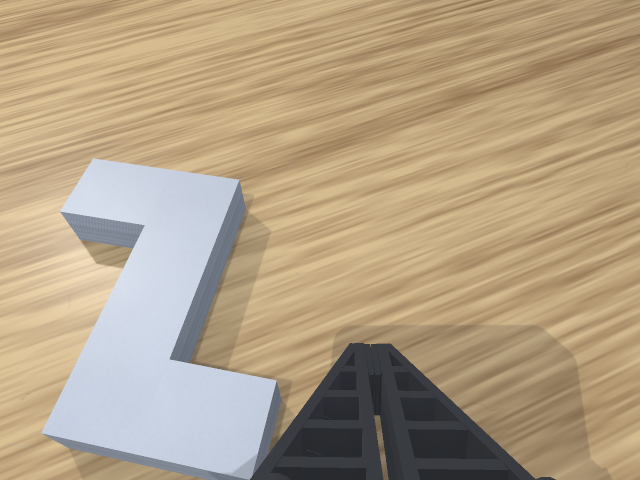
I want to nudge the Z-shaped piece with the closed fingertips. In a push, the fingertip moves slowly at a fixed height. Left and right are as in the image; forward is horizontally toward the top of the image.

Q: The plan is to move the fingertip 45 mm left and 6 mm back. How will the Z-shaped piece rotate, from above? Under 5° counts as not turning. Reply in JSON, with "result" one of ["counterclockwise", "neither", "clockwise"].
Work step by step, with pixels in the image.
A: The push goes from (369, 363) to (190, 385).
In the image, it goes mostly left.
The center of mass is at (163, 299).
The push's line passes below the center of mass.
Pushing left, below the center of mass, turns it clockwise.
Answer: {"result": "clockwise"}
